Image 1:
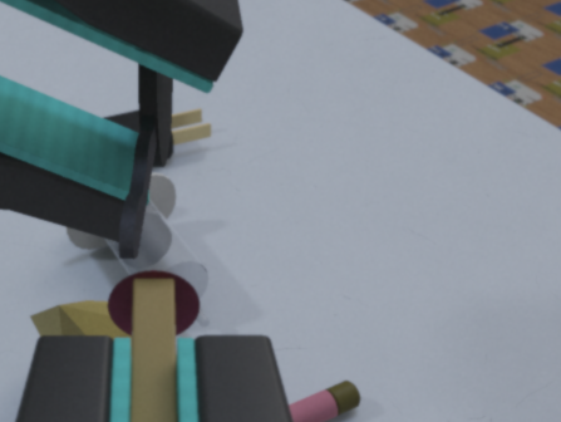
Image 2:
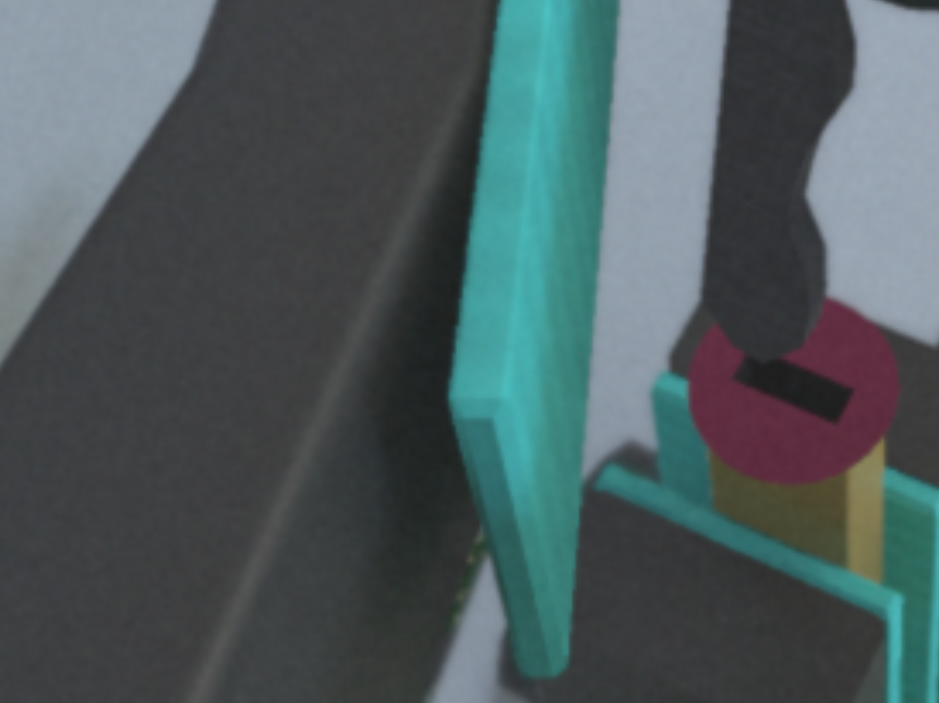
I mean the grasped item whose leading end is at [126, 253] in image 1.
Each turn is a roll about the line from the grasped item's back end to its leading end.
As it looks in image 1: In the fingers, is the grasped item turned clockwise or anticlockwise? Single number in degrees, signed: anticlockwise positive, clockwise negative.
+28.1
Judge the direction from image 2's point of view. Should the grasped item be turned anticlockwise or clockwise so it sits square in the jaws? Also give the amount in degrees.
28.1 deg anticlockwise
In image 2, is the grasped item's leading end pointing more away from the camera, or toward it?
away
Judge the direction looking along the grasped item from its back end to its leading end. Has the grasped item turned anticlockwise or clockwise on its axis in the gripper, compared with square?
clockwise
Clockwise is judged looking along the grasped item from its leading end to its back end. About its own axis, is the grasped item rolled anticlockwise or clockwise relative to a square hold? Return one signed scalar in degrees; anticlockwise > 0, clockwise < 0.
+28.1
